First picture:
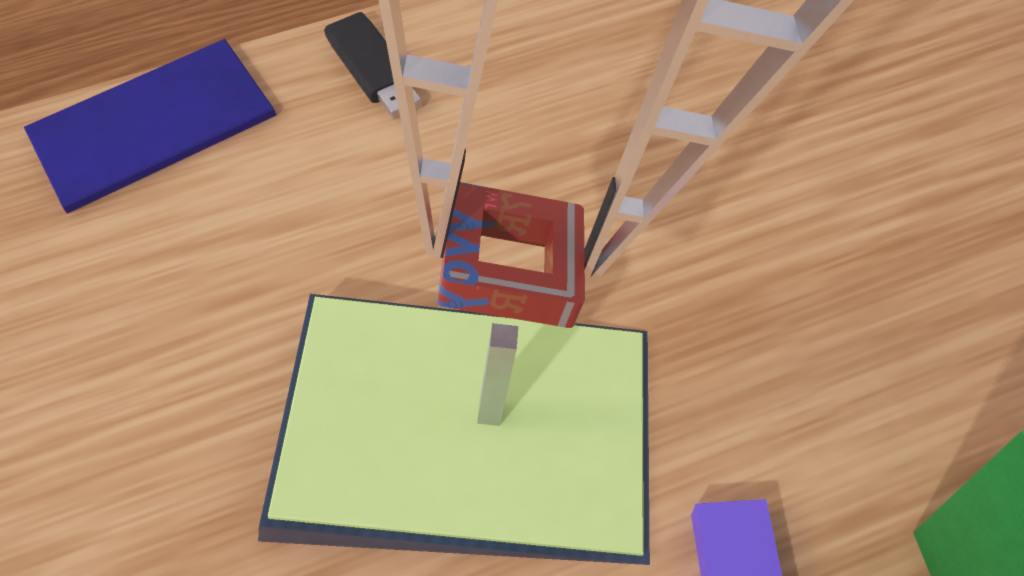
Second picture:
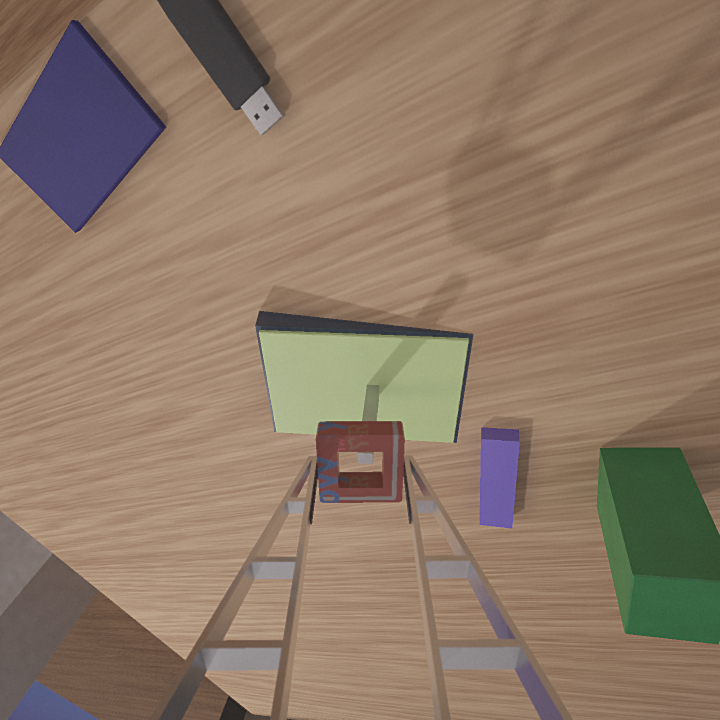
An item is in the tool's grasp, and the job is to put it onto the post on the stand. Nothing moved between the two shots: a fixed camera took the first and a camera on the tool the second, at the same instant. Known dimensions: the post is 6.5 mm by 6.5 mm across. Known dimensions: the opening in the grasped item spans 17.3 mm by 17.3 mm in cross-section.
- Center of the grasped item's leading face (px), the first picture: [509, 266]
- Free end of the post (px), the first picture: [504, 336]
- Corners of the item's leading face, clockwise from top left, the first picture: [448, 208], [574, 231], [574, 330], [436, 306]
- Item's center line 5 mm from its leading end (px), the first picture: [513, 252]
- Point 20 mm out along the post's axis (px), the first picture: [512, 293]
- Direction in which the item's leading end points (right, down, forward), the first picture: [-0.21, 0.64, 0.74]
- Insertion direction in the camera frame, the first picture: [-0.10, 0.52, 0.85]
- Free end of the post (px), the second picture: [365, 458]
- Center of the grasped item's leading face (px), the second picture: [360, 454]
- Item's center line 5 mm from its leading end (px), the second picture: [360, 462]
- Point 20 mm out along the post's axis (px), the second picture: [360, 496]
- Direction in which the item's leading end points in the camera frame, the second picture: [0.00, -0.45, 0.89]
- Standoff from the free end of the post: 10.2 mm
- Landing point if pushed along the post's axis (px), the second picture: [362, 436]
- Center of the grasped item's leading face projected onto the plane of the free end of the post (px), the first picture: [505, 288]

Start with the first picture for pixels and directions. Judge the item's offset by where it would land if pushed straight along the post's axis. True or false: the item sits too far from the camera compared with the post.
True

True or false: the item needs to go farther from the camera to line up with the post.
False

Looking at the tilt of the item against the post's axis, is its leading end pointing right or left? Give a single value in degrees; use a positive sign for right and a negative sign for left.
-5

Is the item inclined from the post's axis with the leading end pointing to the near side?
Yes

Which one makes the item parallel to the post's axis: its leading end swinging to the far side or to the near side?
Far side

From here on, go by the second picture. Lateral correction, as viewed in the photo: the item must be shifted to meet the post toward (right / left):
Right
